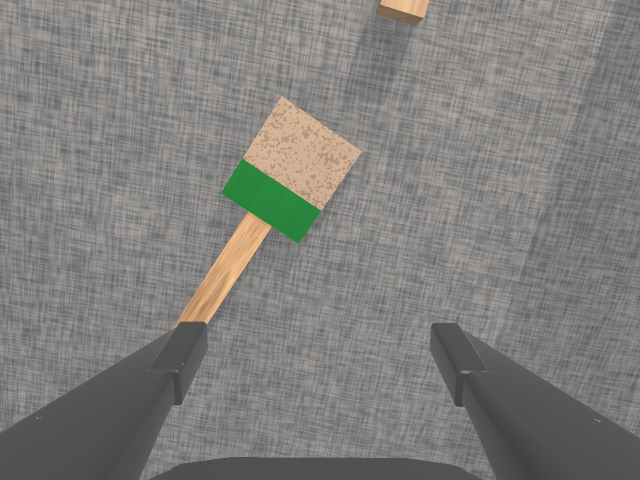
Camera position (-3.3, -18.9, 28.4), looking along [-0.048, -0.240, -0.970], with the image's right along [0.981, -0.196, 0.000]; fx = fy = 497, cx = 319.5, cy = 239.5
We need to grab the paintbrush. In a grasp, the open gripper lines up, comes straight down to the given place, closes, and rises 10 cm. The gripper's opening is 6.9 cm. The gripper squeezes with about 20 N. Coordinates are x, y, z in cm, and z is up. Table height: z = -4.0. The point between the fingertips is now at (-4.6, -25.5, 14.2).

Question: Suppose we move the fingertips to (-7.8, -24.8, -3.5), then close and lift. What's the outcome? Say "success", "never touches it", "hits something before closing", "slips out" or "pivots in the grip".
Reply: success

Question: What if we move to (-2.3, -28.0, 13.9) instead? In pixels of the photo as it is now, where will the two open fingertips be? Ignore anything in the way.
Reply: (297, 387) and (508, 388)

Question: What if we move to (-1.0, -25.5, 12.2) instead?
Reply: (321, 291) and (519, 293)

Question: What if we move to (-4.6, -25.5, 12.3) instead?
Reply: (219, 312) and (418, 313)

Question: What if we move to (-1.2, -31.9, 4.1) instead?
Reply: (340, 351) and (469, 351)

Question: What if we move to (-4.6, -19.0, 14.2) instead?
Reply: (149, 125) and (396, 126)

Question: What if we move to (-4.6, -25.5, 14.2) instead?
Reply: (207, 336) and (430, 337)

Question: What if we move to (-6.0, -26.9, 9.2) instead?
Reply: (212, 321) and (377, 322)
